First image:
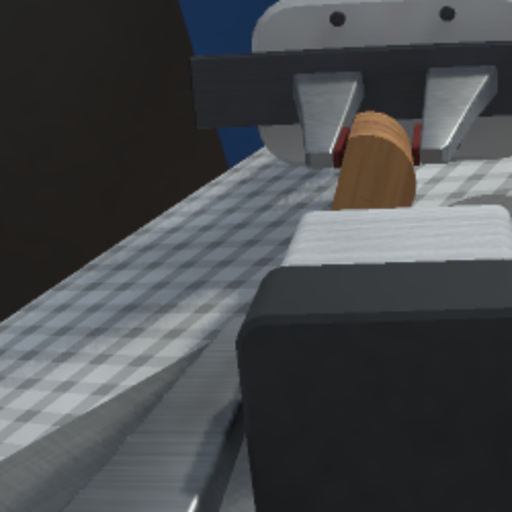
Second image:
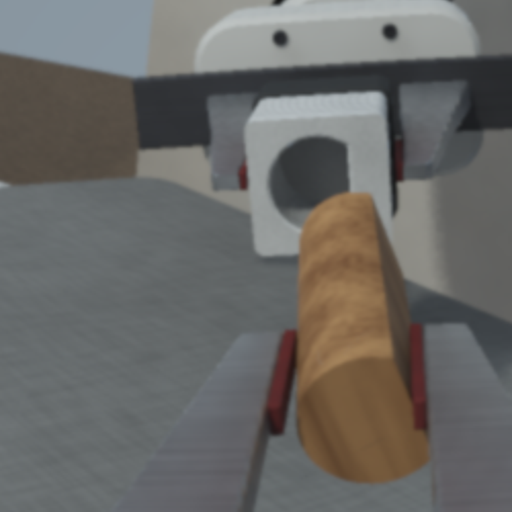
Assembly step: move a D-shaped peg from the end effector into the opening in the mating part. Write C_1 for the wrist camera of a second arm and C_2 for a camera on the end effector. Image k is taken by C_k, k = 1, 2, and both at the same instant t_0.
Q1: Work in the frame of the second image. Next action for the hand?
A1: Swing the D-shaped peg's rear end 4 deg left and 7 deg up in the image, pivoting on its tip. Turn it 17 deg clockwise, as seen from its rear end. Shift the D-shaped peg 9.8 mm left and 4.5 mm down in the image. Then slide it straight in.
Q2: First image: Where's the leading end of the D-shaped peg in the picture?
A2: (366, 184)
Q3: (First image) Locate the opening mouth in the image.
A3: (408, 307)
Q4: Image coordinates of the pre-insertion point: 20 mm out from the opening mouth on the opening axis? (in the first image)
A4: (412, 263)
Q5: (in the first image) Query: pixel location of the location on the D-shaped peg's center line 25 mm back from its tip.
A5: (368, 168)
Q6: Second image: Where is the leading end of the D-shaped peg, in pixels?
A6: (356, 245)
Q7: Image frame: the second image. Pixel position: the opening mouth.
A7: (319, 186)
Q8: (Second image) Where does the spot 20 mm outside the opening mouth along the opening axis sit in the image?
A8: (313, 211)
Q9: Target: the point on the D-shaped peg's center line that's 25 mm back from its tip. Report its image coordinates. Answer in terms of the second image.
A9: (362, 313)
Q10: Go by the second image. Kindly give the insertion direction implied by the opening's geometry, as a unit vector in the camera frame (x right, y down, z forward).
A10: [0.05, -0.31, 0.95]
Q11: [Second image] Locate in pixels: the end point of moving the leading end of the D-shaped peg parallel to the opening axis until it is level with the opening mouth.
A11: (363, 166)
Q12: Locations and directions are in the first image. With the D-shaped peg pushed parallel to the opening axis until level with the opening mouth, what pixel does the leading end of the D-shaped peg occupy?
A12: (339, 285)
